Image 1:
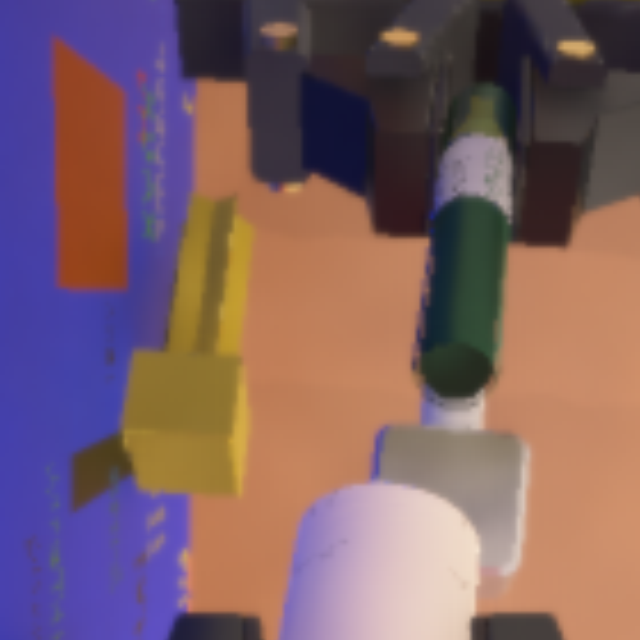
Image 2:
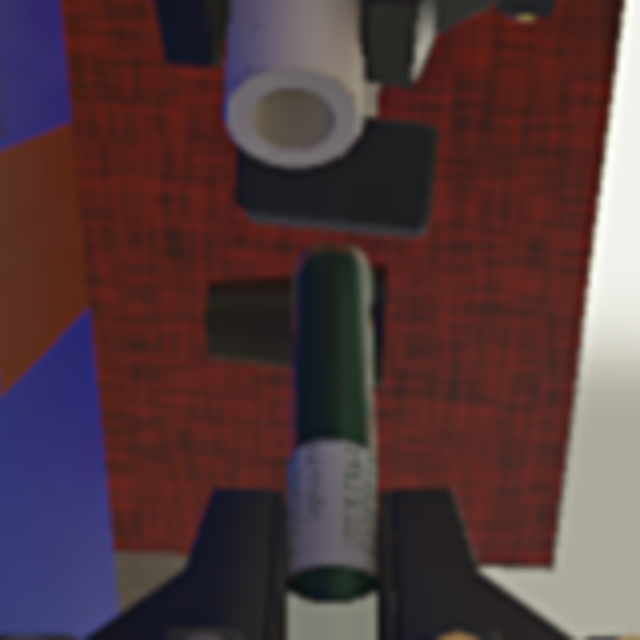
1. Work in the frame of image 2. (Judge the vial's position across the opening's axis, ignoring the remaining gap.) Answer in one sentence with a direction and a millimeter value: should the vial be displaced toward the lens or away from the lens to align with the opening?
It should be displaced 1.7 mm toward the lens.
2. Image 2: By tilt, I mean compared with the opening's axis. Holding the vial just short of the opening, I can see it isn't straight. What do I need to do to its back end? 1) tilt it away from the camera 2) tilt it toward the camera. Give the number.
1
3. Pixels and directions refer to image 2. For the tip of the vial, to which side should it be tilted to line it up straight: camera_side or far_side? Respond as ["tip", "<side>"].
["tip", "camera_side"]
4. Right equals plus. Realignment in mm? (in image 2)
-4.7 mm
